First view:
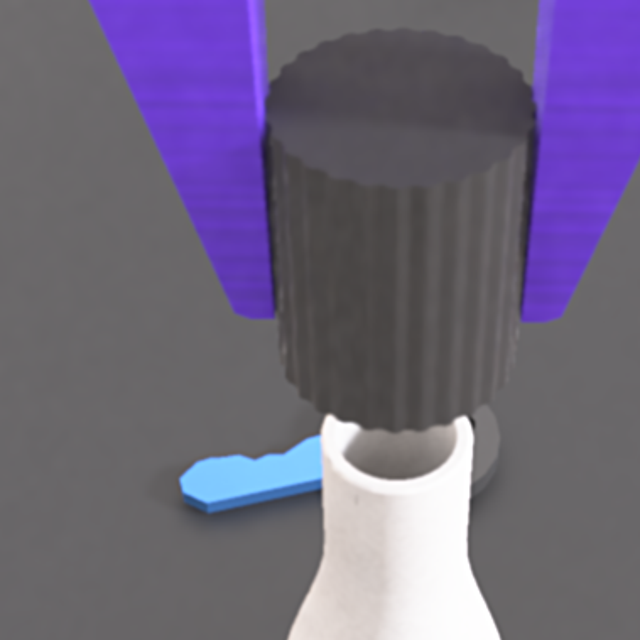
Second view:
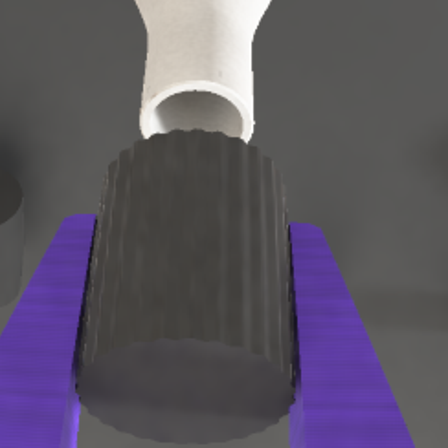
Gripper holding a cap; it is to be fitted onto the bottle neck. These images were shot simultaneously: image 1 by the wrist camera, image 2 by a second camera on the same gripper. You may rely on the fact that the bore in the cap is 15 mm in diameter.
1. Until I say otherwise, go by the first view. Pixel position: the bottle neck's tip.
[396, 434]

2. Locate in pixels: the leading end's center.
[397, 345]

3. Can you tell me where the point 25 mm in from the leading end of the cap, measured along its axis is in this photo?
[400, 112]

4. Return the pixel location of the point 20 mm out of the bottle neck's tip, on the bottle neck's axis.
[398, 274]

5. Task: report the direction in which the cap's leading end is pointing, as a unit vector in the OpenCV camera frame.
[0.00, 0.72, 0.69]

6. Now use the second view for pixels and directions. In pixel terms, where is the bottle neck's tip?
[196, 125]

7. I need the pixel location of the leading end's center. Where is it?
[193, 196]

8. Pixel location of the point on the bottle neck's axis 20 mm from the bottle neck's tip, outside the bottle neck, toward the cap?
[191, 251]

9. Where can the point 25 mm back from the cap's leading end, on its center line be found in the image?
[185, 389]

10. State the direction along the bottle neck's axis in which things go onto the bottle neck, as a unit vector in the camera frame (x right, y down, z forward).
[0.04, -0.78, 0.63]

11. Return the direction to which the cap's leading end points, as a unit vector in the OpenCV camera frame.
[0.04, -0.78, 0.63]

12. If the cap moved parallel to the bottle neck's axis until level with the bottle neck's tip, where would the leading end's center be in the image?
[196, 126]

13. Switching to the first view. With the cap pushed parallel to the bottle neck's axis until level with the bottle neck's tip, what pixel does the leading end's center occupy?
[396, 435]
